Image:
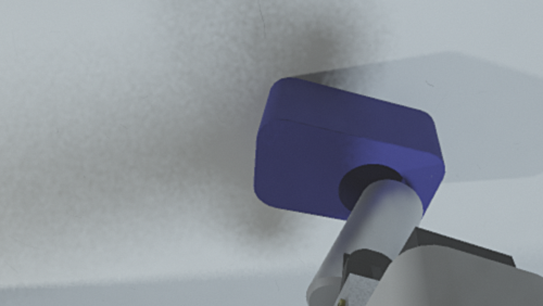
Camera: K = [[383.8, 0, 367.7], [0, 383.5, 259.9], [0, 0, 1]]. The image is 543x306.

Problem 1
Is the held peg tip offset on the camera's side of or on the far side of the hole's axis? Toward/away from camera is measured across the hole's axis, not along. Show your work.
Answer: Tip at [391, 206], hole at [372, 192]
Gap along the axis ≈ 7.0 mm
Pushed straight in, it lands at [391, 196]
Its miss has a component of 5.9 px away from the camera
Scale that way ≈ 1.57 px/mm
Offset = 5.9 / 1.57 = 3.8 mm
=> far side
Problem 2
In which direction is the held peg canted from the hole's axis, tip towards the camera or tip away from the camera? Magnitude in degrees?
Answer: 10° away
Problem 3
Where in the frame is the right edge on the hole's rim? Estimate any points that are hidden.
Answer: [406, 189]
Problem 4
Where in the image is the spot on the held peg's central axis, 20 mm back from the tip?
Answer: [381, 230]
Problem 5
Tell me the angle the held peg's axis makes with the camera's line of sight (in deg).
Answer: 35
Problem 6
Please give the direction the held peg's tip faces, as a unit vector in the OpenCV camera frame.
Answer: [0.28, -0.64, 0.72]
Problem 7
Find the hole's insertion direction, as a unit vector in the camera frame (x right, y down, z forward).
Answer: [-0.02, -0.77, 0.64]
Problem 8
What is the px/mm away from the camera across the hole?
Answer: 1.6
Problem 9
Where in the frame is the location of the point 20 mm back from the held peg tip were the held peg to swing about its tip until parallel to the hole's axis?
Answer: [394, 236]
